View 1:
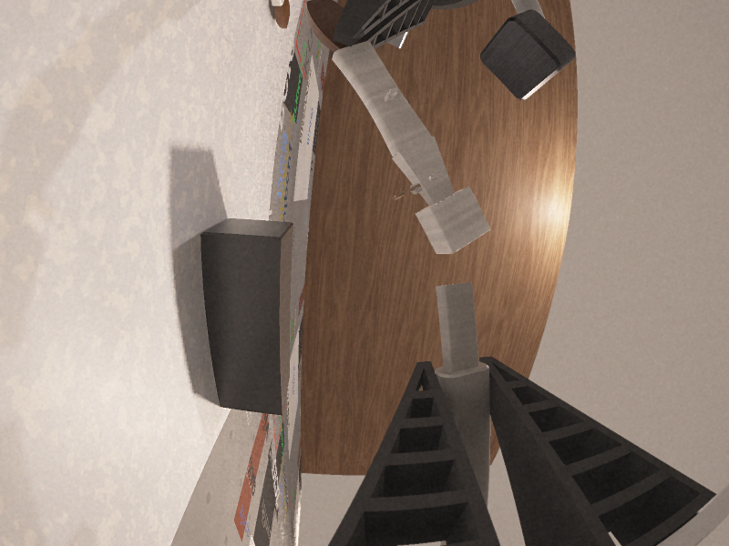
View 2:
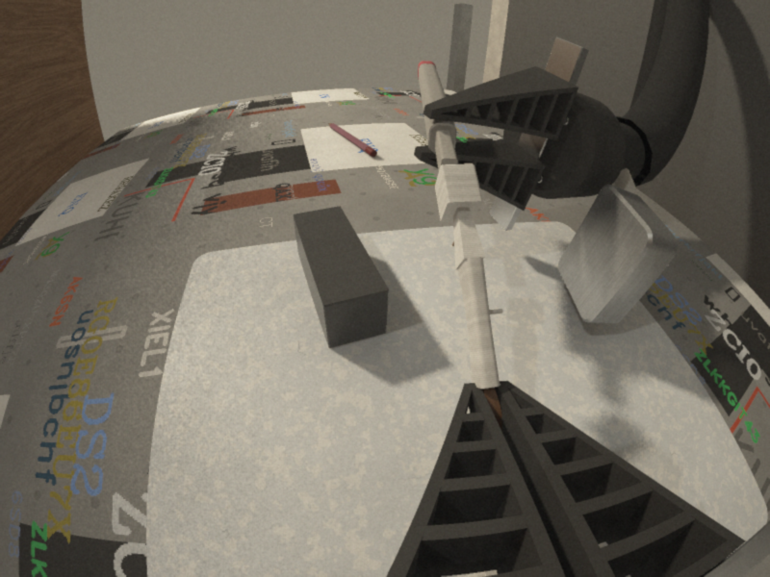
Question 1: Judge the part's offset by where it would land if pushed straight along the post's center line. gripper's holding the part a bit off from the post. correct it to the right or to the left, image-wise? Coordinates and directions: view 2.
to the left
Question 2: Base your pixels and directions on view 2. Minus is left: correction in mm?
-1.2 mm
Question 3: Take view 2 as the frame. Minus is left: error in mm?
1.2 mm
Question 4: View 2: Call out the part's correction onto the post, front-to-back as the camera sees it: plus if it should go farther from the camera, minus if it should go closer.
+4.2 mm
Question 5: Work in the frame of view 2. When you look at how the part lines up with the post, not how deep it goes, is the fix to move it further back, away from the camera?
Yes
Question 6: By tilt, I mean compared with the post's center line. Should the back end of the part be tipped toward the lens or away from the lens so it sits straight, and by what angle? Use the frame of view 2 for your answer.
Toward the lens, 25°
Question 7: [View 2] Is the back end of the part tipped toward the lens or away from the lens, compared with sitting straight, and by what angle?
Away from the lens, 25°
